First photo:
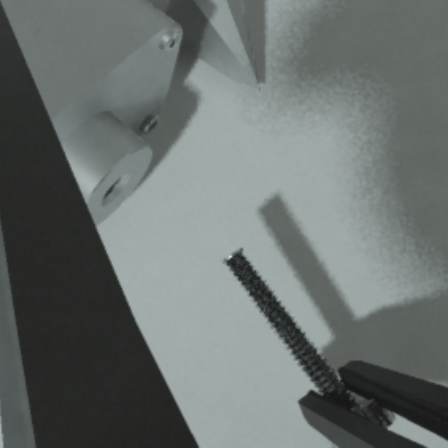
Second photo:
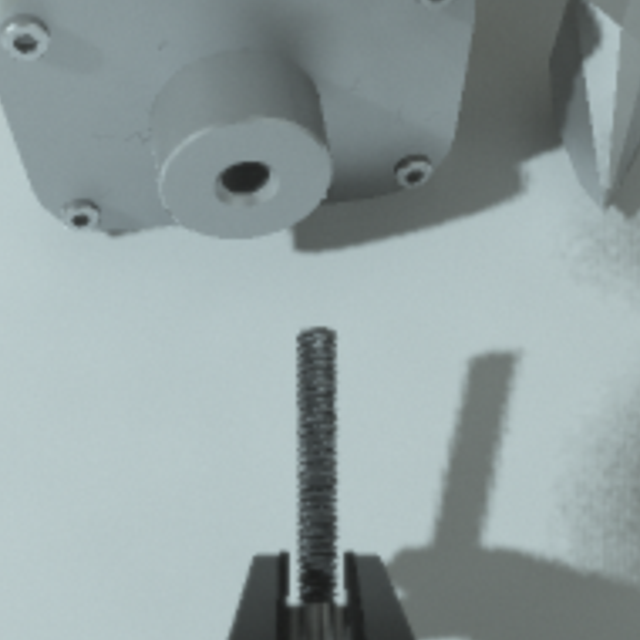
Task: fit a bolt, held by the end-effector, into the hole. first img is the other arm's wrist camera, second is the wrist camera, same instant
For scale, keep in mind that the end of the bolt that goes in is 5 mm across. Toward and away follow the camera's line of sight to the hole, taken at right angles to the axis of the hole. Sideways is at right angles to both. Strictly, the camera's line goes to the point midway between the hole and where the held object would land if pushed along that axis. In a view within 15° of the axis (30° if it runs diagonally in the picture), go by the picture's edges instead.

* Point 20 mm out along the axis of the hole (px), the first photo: (195, 260)
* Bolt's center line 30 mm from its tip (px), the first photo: (339, 399)
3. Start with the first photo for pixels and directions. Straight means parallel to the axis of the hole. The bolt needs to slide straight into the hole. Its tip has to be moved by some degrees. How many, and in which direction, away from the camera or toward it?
8 degrees, away from the camera.
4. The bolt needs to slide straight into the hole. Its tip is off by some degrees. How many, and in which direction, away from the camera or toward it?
8 degrees, toward the camera.
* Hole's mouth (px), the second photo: (246, 184)
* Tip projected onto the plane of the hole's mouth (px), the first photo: (134, 170)
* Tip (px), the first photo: (231, 254)
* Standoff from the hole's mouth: 23.9 mm
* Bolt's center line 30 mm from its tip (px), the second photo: (317, 586)
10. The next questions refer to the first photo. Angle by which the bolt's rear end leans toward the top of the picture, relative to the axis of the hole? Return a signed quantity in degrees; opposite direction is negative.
-13
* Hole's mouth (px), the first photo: (115, 190)
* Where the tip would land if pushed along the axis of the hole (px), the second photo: (287, 171)
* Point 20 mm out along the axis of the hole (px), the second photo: (268, 318)
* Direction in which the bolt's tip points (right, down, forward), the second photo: [0.00, -0.99, 0.14]
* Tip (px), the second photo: (316, 333)
